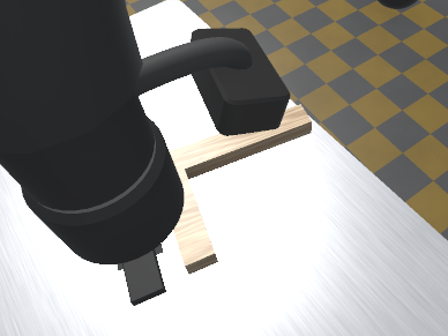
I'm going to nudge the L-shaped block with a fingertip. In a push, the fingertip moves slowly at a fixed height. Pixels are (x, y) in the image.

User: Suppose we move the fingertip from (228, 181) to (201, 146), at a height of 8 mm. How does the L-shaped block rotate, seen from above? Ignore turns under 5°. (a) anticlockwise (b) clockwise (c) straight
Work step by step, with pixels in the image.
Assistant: In the image, it goes mostly up.
The center of mass is at (218, 169).
The push's line passes through the center of mass.
Pushing up, through the center of mass, slides it with almost no turn.
Answer: c
